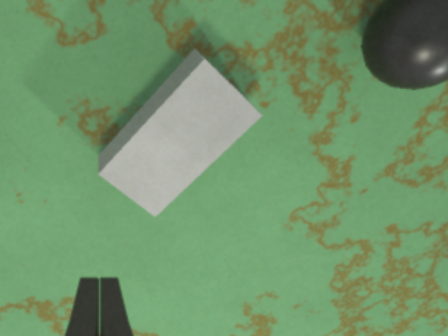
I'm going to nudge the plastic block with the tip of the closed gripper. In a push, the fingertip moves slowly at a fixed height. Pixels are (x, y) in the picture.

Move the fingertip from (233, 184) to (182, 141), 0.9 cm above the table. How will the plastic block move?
It slides along with almost no turn.
